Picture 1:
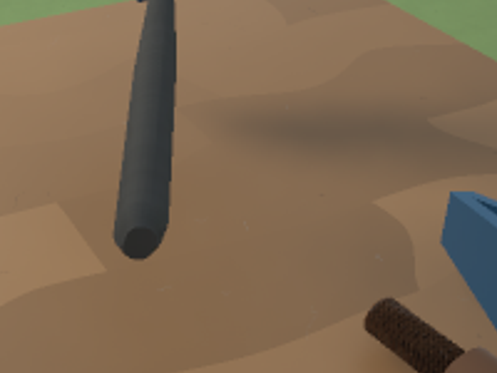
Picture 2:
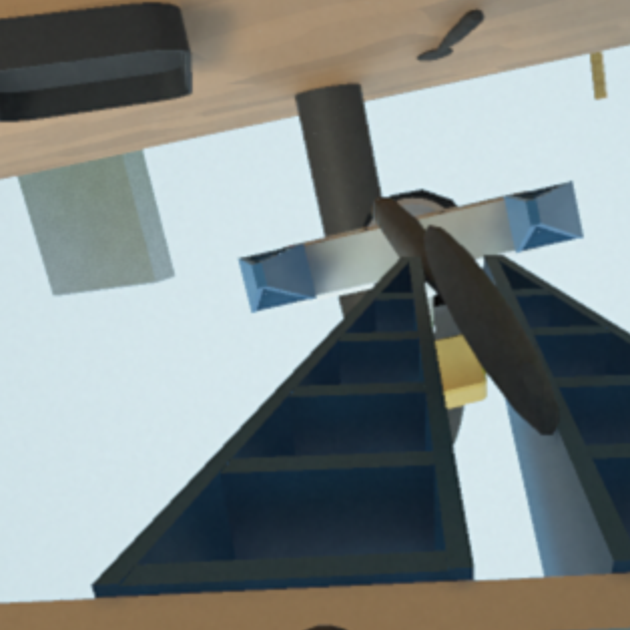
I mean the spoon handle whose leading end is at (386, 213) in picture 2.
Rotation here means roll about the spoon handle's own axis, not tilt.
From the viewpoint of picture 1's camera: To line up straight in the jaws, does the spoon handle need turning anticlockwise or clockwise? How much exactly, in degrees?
Anticlockwise, 27°

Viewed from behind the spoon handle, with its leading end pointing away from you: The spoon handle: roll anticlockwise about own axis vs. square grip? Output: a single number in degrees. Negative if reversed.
27

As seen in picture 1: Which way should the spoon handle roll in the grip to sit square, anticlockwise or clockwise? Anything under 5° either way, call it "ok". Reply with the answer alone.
Anticlockwise
